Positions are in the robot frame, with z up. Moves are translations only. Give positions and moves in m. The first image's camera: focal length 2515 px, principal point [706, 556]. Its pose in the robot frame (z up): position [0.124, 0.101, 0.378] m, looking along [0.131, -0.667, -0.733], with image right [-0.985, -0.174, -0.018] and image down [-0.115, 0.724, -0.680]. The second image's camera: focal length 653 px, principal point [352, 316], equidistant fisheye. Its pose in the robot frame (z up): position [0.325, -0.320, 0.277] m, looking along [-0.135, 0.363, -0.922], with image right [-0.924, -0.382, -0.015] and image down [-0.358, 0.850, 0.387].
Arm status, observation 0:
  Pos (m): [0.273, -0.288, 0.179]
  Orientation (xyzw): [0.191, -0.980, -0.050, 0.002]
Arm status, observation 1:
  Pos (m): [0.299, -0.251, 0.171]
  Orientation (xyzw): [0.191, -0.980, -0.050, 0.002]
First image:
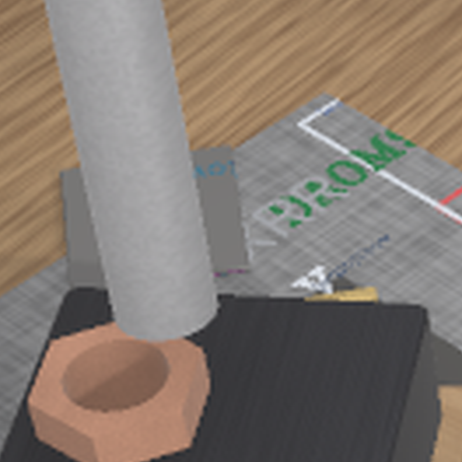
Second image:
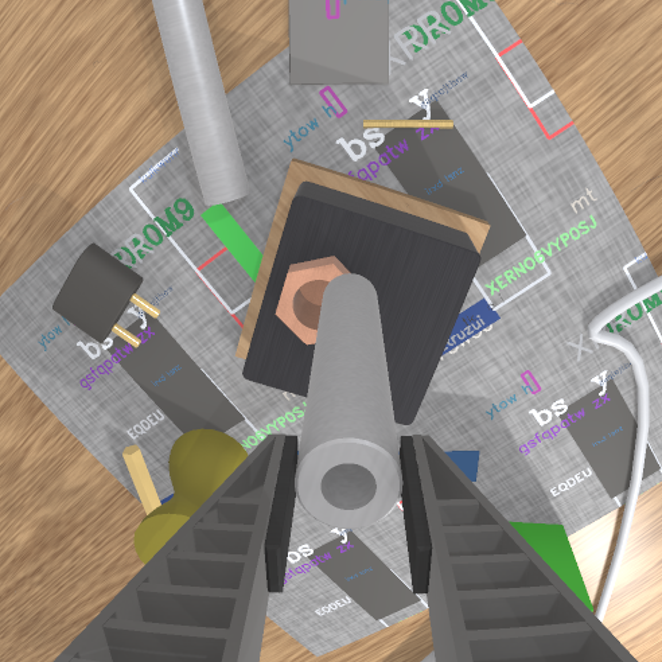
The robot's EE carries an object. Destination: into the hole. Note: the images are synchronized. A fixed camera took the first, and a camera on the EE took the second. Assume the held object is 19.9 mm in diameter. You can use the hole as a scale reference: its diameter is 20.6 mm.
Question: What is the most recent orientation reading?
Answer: [0.191, -0.980, -0.050, 0.002]

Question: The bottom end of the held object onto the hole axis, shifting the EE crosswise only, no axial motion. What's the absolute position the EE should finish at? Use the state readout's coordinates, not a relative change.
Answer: [0.308, -0.241, 0.171]

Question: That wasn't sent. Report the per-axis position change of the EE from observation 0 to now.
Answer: [0.026, 0.037, -0.008]
